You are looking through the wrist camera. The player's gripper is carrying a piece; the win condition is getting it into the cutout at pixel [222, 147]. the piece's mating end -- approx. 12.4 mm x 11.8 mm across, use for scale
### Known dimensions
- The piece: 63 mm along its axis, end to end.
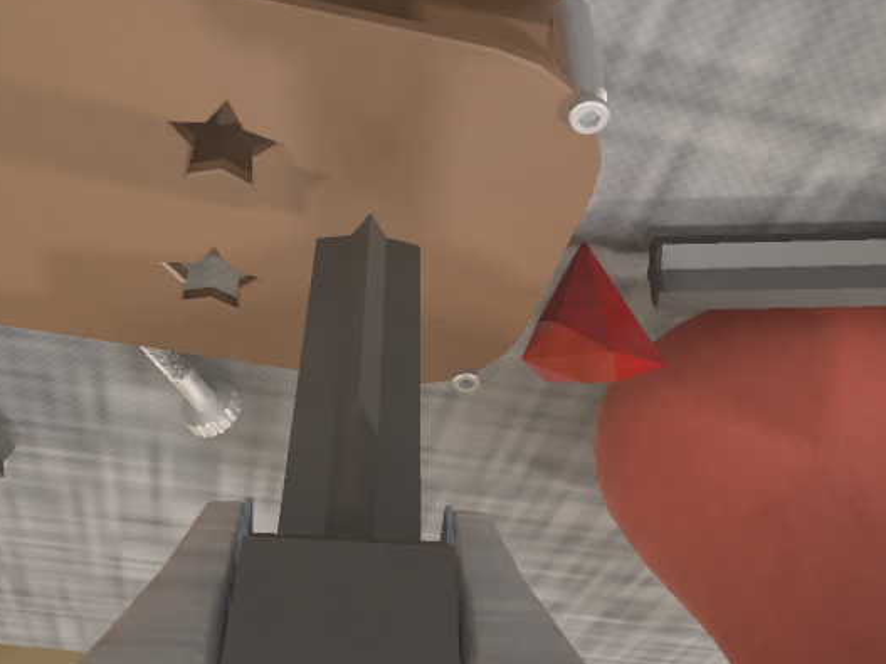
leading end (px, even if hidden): (367, 250)
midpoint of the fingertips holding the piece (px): (348, 525)
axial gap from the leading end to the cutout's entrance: 9 mm
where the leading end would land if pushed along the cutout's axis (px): (372, 198)

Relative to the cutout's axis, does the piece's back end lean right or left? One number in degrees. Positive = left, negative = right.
0

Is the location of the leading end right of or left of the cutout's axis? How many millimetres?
right, 19 mm

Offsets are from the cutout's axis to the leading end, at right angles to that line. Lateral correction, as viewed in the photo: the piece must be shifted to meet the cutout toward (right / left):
Left

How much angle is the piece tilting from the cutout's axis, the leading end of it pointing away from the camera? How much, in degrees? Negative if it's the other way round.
+6

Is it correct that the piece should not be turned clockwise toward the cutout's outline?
No

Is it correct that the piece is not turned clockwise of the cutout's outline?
Yes

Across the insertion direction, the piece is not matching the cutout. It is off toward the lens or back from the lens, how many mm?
Back from the lens, 4 mm.

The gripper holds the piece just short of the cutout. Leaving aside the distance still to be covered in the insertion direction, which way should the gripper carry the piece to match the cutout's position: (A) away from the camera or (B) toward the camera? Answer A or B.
B
